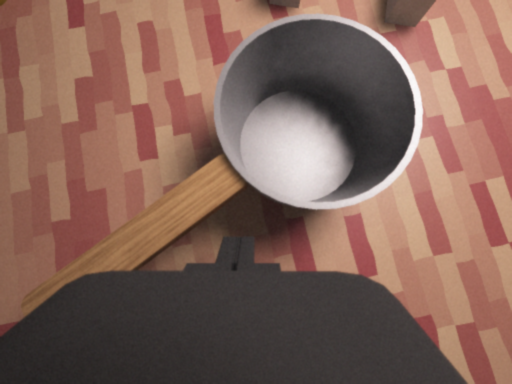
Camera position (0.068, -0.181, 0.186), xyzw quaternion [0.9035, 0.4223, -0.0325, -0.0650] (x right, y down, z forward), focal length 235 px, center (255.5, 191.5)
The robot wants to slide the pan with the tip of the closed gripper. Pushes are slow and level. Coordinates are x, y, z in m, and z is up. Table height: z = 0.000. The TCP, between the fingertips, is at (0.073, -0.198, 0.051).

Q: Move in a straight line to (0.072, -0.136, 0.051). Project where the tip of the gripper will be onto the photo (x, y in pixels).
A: (320, 181)

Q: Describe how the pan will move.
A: It slides, and turns counterclockwise by about 25° (seen from above).

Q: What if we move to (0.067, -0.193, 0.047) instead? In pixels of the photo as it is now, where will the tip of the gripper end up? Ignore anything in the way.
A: (239, 238)

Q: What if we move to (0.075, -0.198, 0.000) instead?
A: (246, 248)
